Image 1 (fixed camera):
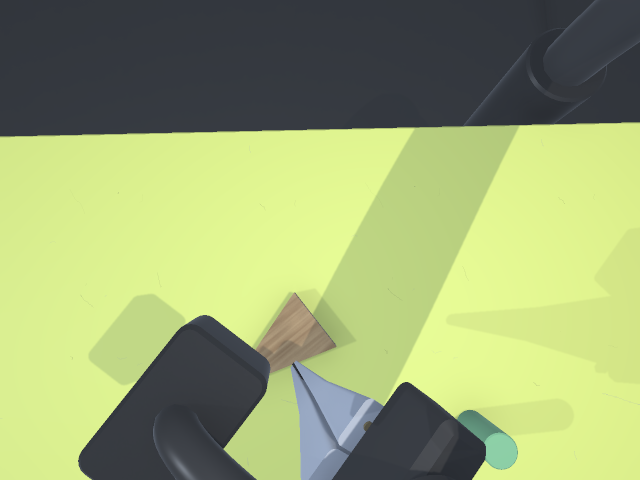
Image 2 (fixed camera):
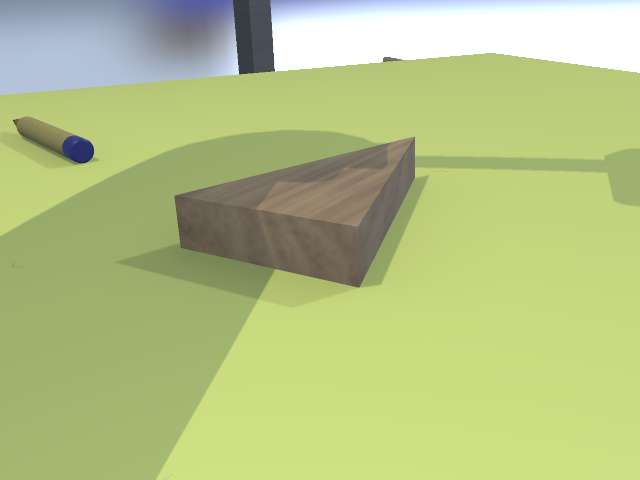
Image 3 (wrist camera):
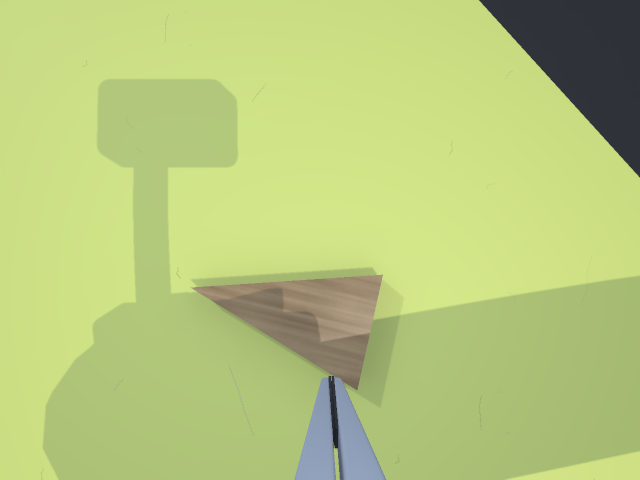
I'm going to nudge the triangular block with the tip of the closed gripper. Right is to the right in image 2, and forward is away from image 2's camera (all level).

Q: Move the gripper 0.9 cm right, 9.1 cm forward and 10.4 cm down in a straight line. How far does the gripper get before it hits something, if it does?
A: All the way
